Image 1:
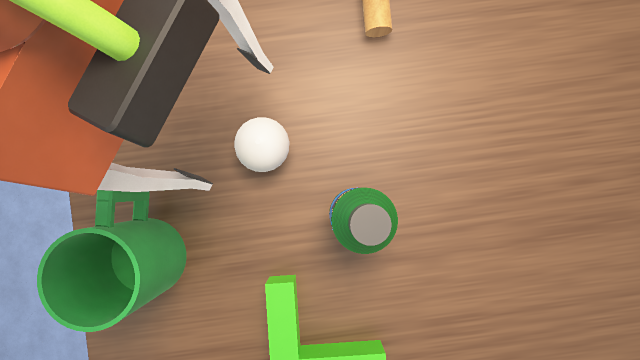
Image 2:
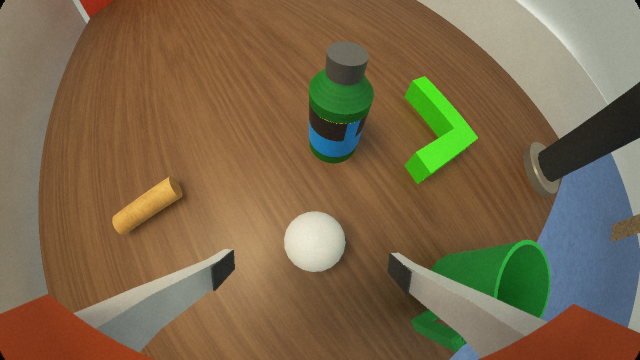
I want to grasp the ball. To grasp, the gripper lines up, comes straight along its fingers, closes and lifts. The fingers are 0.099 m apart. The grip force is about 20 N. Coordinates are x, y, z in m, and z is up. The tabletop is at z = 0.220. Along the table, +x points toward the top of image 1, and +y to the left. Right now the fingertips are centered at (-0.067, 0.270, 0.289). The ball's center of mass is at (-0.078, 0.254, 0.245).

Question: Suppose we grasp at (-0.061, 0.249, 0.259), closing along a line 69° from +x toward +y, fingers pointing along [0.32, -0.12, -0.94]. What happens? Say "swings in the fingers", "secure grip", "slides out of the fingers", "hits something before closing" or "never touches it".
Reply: slides out of the fingers
